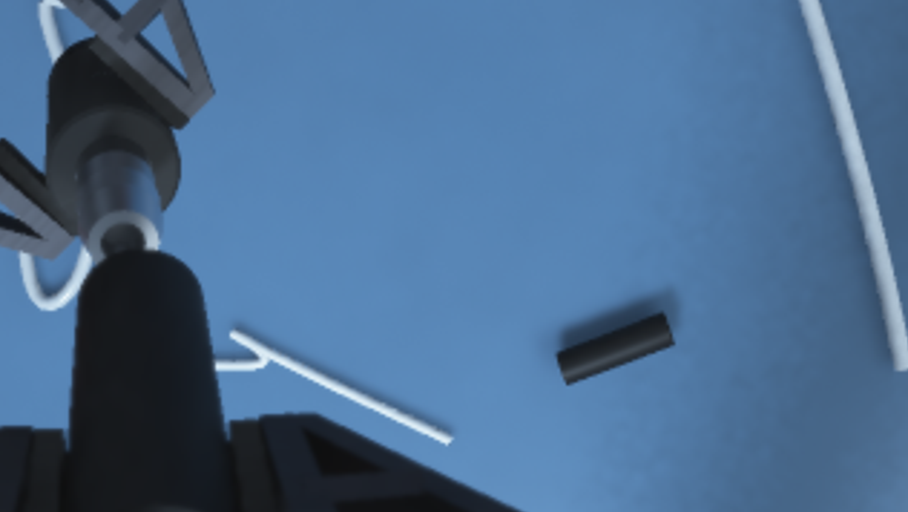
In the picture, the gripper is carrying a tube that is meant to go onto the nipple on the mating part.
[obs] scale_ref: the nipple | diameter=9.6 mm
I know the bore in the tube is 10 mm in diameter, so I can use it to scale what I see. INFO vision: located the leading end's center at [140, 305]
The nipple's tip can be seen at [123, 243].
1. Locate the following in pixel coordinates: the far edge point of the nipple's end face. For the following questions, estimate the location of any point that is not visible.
[128, 275]

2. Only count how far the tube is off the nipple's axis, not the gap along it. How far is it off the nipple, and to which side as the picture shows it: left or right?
1 mm to the right

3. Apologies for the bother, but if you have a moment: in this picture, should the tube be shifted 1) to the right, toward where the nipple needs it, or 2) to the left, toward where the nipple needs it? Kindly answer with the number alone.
2

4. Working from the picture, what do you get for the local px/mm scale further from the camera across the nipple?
8.7

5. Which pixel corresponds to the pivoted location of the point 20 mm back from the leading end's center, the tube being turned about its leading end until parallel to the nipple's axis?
[158, 415]

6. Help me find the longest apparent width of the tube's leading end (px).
127 px

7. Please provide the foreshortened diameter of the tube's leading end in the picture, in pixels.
113 px

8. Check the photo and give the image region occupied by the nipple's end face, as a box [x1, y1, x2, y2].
[88, 210, 158, 275]

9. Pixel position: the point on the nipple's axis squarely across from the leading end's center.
[129, 289]

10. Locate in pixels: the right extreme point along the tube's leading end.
[203, 297]

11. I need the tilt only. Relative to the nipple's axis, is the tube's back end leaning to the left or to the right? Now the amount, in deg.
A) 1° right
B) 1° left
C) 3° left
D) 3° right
C

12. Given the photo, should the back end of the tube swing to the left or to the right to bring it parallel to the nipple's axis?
Right

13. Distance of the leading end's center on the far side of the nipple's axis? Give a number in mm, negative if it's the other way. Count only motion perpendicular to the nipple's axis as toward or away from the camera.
2

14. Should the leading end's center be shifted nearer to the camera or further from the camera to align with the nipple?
Nearer

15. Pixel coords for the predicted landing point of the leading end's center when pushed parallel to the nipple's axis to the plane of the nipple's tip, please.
[133, 258]

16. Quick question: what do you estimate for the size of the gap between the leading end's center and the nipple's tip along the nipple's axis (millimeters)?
11 mm

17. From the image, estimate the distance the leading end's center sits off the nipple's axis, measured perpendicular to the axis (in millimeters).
2 mm
